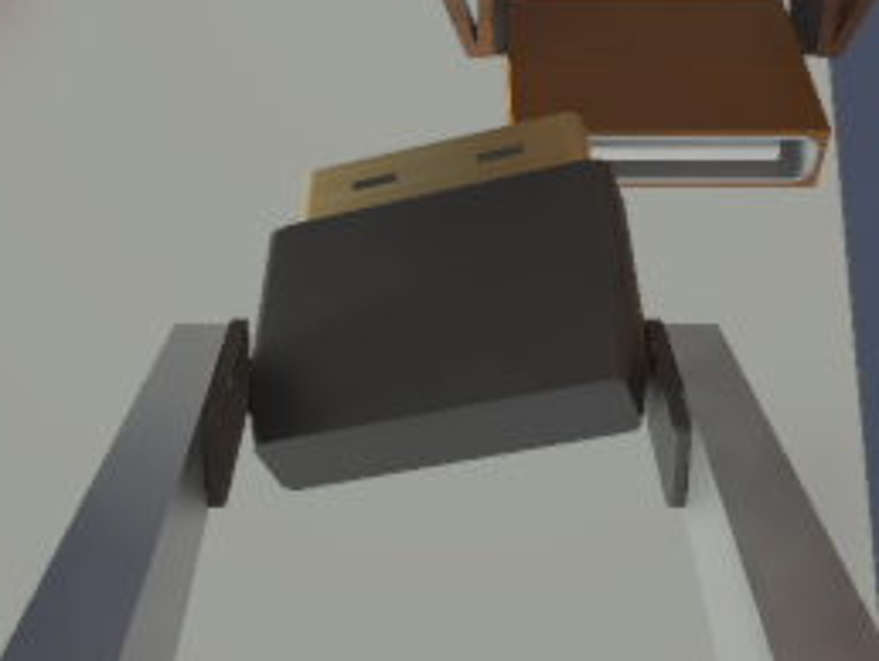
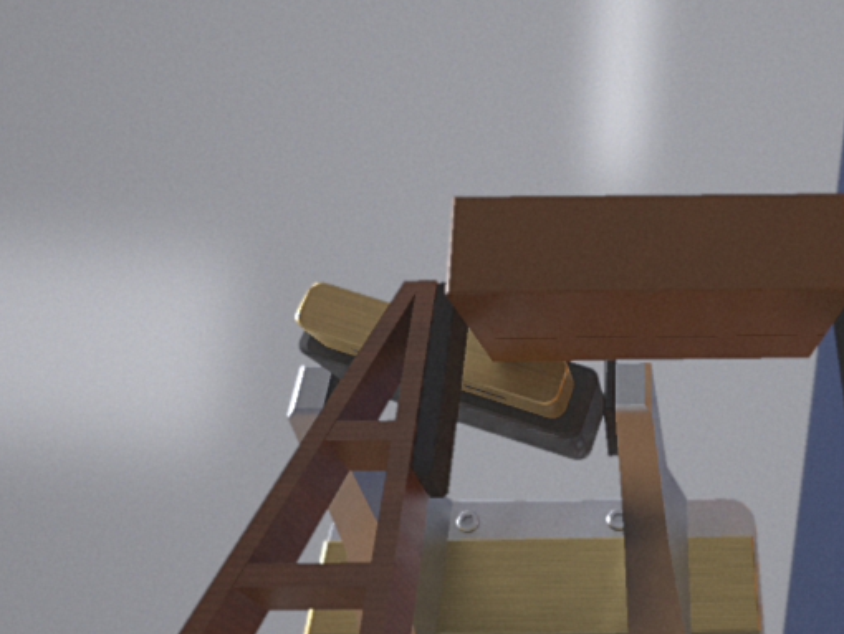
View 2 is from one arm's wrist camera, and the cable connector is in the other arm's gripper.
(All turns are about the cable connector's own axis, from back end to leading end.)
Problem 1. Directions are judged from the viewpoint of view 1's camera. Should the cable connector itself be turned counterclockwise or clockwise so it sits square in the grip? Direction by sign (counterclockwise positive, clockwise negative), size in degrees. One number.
-18
